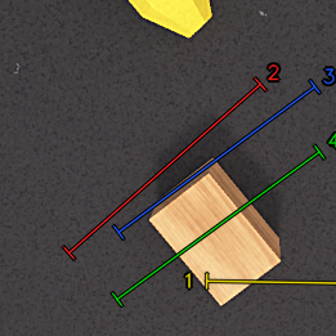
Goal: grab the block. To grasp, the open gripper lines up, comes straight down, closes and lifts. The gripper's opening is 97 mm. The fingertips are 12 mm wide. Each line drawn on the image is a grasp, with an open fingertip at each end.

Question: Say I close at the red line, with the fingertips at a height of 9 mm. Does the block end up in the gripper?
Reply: No
